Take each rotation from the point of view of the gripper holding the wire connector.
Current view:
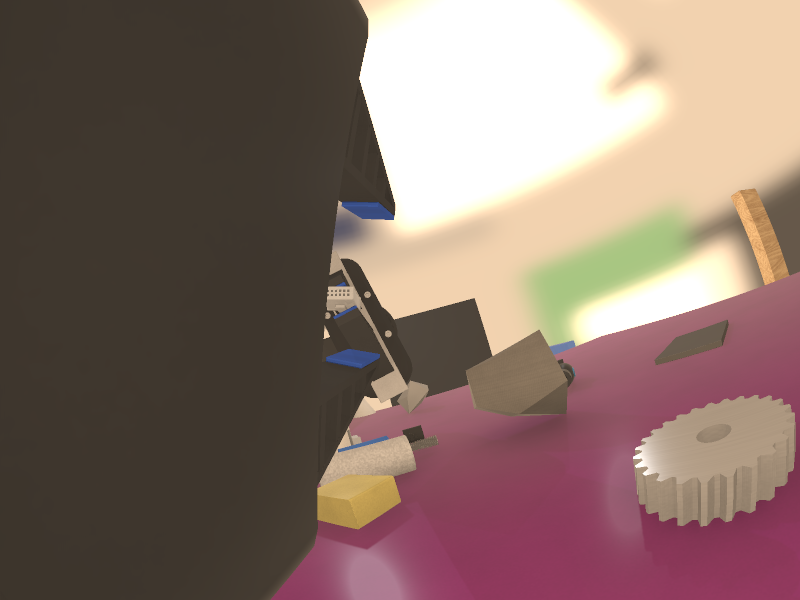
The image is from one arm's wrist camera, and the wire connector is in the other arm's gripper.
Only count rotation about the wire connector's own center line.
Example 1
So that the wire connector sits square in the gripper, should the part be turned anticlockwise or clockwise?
clockwise
